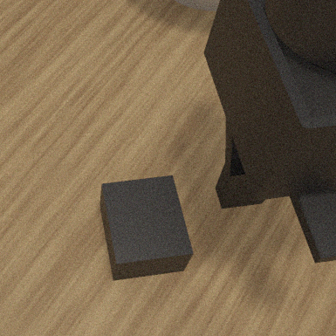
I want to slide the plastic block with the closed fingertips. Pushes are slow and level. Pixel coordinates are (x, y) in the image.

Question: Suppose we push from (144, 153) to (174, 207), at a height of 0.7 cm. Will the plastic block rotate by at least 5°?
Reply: Yes.
